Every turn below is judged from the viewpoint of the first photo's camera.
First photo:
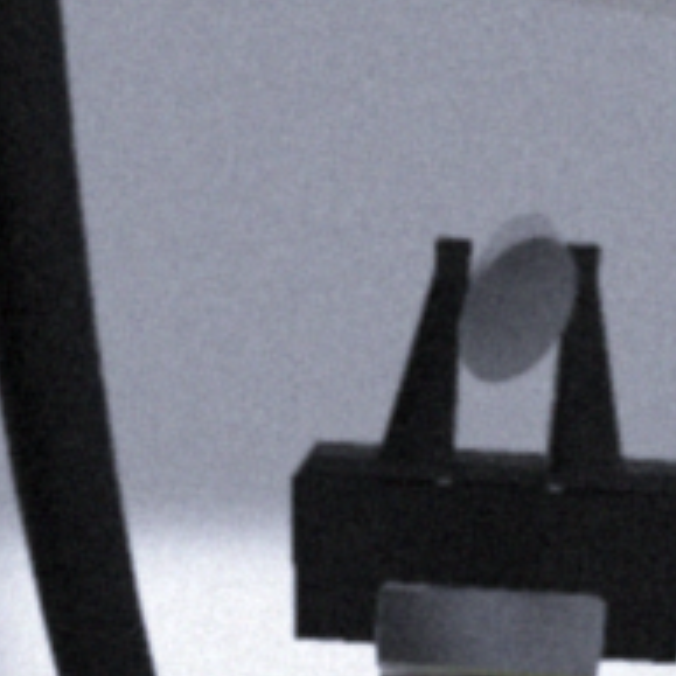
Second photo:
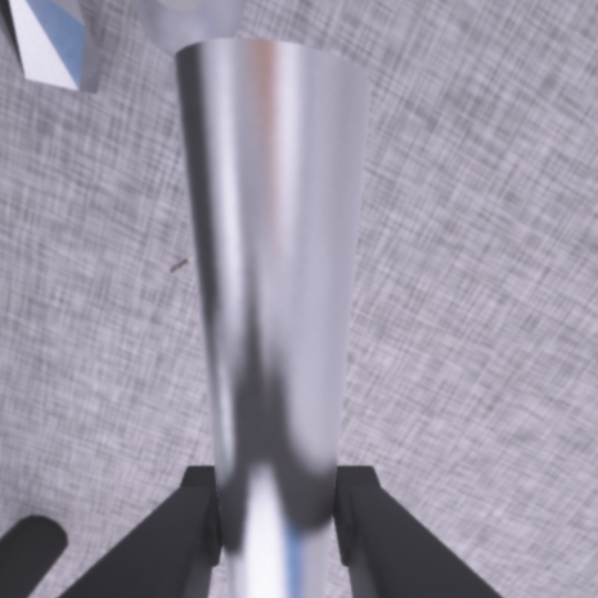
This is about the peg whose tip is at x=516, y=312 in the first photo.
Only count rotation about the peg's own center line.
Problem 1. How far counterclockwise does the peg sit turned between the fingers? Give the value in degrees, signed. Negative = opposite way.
-30
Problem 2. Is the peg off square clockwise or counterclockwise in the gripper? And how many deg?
30° clockwise
